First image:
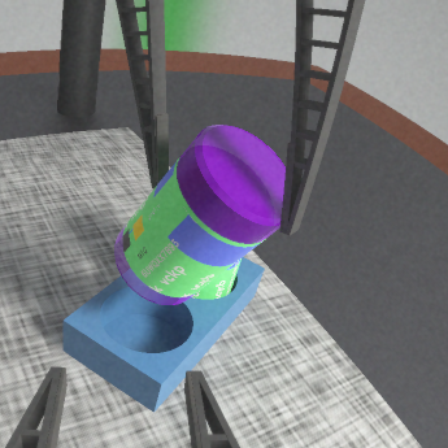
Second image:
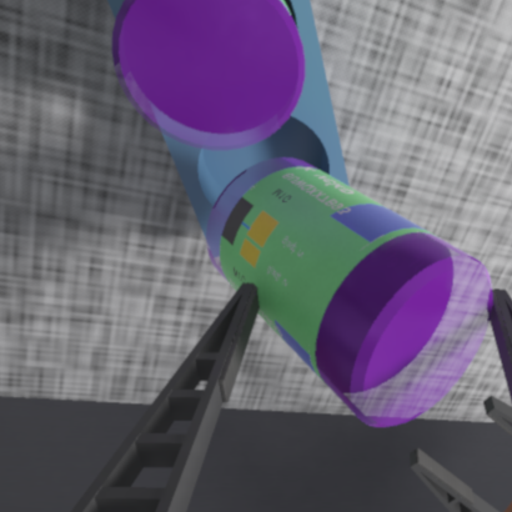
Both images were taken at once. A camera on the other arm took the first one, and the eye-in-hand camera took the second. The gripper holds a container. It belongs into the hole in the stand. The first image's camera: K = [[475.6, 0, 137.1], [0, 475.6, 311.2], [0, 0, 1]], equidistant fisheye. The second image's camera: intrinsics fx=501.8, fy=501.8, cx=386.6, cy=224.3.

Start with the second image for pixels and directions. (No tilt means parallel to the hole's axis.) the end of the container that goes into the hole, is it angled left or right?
left
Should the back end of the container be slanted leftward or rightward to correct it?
It should be slanted leftward.
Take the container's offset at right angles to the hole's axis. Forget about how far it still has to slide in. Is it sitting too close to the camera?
No
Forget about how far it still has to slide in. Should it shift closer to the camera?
Yes
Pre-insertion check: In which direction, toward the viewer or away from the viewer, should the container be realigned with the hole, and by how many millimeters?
Toward the viewer, 1.0 mm
